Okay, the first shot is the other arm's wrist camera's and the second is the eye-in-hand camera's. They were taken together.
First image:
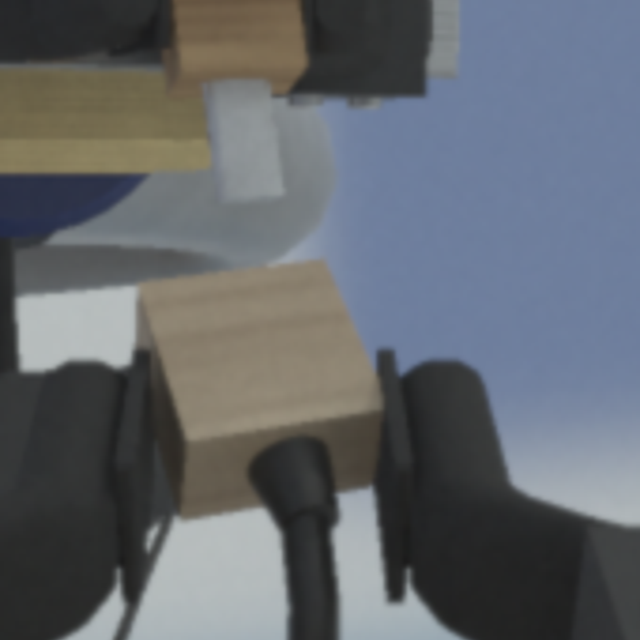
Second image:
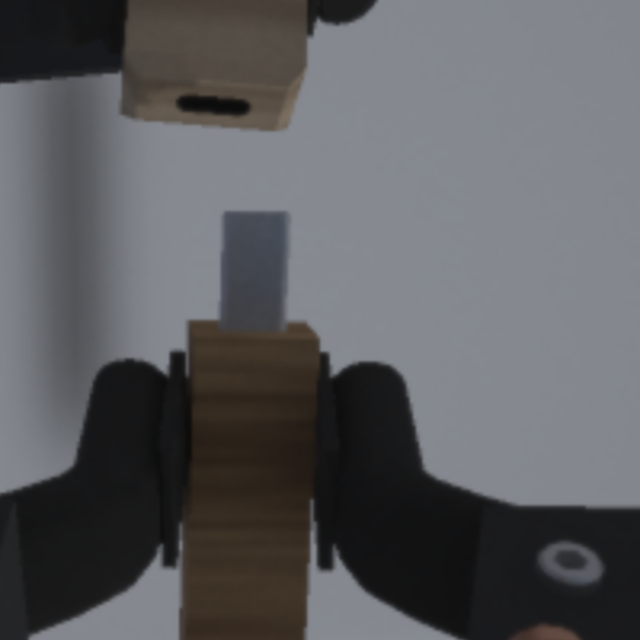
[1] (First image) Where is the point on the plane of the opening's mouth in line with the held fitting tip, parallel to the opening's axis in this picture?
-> (279, 270)
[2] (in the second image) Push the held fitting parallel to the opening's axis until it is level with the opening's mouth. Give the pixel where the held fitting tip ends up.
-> (257, 125)
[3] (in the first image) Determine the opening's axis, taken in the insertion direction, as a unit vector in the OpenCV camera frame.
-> [0.28, 0.72, -0.64]
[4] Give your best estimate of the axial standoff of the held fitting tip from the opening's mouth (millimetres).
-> 10
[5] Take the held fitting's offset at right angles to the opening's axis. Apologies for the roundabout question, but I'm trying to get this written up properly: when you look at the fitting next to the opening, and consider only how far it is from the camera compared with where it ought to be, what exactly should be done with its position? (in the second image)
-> Move it closer to the camera
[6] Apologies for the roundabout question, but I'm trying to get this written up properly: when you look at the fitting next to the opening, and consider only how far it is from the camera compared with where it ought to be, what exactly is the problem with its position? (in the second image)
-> It's too far from the camera
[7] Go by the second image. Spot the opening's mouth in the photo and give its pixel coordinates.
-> (213, 105)
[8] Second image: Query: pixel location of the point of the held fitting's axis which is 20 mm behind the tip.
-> (248, 418)
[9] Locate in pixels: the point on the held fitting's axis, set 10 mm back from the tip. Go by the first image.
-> (237, 95)
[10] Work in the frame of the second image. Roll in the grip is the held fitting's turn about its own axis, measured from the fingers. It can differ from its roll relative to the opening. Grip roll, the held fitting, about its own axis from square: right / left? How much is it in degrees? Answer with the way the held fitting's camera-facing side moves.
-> 7 deg right
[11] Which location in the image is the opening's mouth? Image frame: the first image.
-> (227, 299)
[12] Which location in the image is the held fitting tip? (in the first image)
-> (250, 199)
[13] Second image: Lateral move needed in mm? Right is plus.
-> -4 mm
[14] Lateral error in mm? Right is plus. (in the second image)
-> 4 mm
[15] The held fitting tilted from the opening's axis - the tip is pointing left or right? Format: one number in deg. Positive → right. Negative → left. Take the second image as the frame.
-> +1
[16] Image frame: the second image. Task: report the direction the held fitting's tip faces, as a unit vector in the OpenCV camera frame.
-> [0.03, -0.98, -0.20]
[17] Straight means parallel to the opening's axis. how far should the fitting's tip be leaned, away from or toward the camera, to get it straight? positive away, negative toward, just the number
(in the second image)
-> +35°
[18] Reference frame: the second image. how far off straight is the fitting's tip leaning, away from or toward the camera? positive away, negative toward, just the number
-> -35°
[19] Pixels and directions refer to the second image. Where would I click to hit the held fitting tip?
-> (256, 212)
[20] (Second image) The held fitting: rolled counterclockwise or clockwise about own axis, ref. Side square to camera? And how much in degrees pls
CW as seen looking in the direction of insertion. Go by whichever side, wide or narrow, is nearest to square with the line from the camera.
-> 8 deg clockwise
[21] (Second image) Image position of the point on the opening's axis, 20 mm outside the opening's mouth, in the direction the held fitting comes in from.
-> (208, 298)
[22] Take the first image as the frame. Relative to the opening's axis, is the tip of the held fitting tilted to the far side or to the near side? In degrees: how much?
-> 32 deg to the far side
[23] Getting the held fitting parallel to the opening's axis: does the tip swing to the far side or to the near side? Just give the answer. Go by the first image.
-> Near side
